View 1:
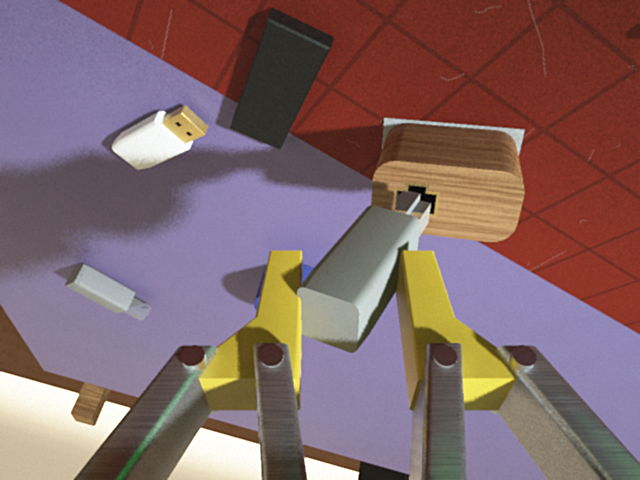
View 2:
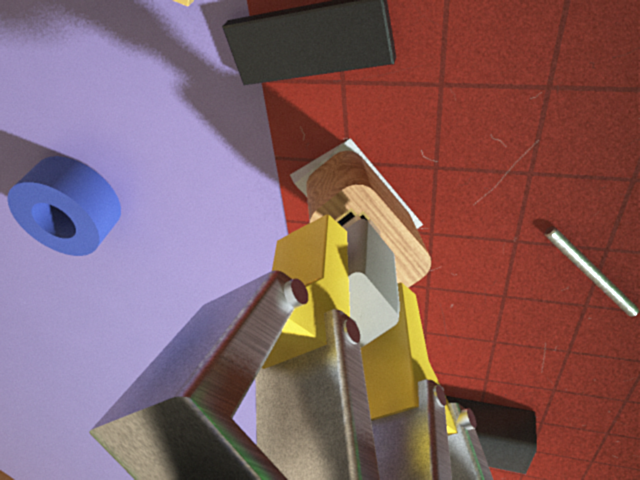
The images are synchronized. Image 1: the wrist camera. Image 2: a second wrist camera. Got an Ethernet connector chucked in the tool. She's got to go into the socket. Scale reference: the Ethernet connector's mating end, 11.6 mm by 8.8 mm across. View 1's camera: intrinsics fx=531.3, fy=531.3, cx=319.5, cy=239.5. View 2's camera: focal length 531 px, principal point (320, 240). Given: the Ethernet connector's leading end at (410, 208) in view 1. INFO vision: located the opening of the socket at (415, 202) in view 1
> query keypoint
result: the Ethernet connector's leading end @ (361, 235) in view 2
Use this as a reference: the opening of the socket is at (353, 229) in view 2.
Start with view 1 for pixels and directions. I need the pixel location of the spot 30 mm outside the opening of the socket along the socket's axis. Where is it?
(406, 259)
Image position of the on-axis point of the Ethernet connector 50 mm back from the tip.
(334, 311)
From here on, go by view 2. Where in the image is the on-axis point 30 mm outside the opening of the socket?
(366, 282)
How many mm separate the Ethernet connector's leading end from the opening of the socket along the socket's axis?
8.0 mm
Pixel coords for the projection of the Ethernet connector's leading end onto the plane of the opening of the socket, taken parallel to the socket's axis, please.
(357, 223)
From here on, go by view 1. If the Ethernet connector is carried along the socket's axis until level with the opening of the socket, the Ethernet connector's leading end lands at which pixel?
(412, 194)
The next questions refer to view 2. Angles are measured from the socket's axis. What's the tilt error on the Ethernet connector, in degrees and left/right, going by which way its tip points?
6° right
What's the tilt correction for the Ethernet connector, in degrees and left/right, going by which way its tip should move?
6° left
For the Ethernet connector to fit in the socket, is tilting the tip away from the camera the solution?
No
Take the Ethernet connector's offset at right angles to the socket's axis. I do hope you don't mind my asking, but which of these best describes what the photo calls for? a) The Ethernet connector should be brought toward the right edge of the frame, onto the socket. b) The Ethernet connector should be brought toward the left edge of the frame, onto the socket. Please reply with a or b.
b
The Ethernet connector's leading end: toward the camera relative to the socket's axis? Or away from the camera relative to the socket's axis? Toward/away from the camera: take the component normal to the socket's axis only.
Toward
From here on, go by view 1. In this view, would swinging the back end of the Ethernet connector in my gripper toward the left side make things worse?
Yes
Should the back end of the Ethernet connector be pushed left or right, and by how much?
Right, 14°
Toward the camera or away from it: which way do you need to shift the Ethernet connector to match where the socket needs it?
Away
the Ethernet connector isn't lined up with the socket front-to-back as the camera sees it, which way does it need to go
back, away from the camera
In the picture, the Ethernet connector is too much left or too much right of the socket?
Too much left
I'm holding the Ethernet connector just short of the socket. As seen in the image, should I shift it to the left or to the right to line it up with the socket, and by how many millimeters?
To the right, 1.2 mm
